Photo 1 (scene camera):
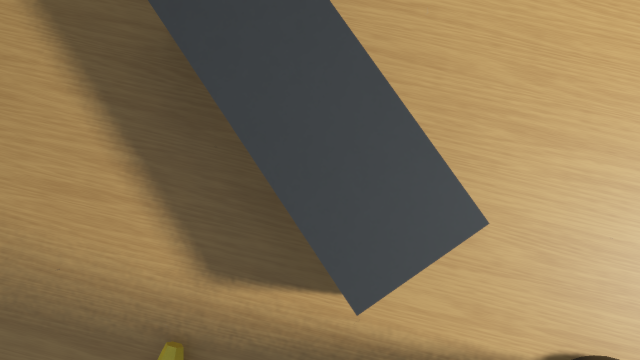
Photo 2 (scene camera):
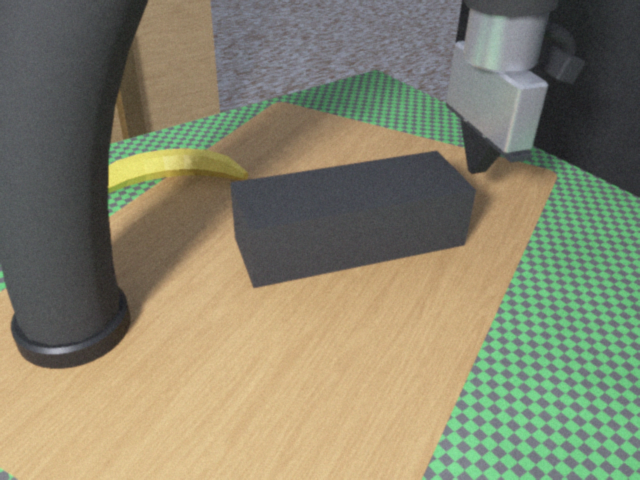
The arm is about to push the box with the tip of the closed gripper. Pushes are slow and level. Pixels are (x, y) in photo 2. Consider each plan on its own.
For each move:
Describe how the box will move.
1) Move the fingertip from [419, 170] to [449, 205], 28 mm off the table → It slides, and turns clockwise by about 25° (seen from above).
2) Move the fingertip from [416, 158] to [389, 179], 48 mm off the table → It slides, and turns clockwise by about 10° (seen from above).
